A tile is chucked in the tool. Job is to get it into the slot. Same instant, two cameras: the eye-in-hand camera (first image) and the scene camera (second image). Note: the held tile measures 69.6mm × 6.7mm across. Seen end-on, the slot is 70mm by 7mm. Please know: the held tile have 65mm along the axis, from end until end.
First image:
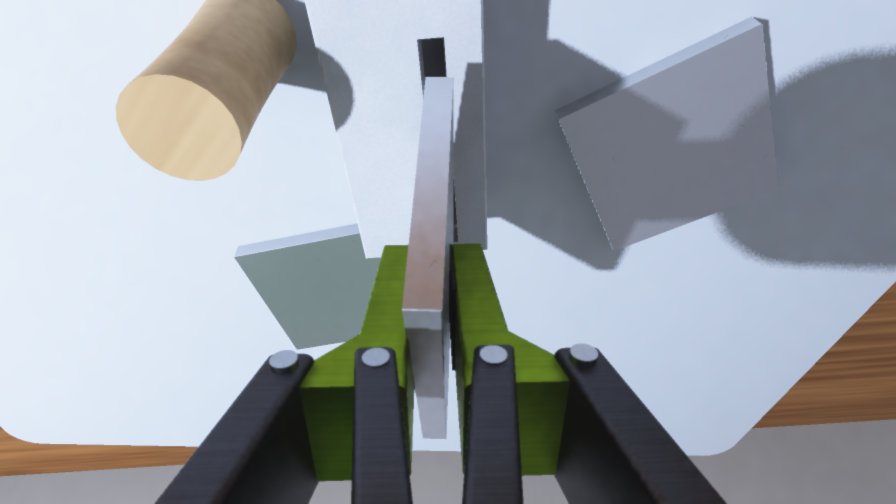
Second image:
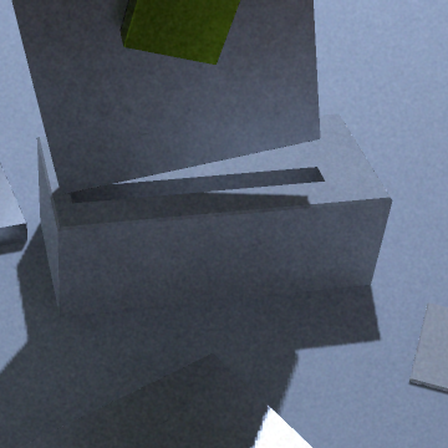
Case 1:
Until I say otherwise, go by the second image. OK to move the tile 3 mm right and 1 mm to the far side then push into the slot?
Not yet. Tilt the tile's rear end 12 degrees right, pivoting on its leading end. Roll it 3 degrees counterclockwise, as seen from its rear end. Then make that move, and push it straight in.
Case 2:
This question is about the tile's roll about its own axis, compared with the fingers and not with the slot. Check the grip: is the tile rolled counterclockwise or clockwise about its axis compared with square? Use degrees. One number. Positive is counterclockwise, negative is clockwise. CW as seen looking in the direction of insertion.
+1
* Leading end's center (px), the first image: (441, 179)
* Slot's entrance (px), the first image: (440, 155)
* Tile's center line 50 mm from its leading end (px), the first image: (433, 328)
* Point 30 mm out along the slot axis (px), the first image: (443, 216)
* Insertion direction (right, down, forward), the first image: [-0.03, -0.68, 0.74]
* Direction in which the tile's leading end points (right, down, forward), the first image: [0.04, -0.80, 0.59]
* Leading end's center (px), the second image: (188, 161)
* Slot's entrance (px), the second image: (198, 184)
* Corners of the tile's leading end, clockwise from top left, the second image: (59, 182), (313, 127), (320, 139), (61, 195)
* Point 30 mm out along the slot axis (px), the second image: (207, 85)
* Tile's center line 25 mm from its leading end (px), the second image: (175, 75)
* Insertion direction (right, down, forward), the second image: [-0.03, 0.71, 0.70]
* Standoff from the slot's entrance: 8 mm
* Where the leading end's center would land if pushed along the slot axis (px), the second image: (186, 185)
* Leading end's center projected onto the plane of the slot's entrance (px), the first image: (441, 165)
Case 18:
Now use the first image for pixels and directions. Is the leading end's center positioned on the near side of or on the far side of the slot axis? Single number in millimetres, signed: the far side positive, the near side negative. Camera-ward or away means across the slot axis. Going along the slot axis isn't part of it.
+3
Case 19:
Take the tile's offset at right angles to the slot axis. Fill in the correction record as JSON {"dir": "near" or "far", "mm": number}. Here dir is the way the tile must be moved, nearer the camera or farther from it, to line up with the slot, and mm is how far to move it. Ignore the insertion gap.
{"dir": "near", "mm": 3}
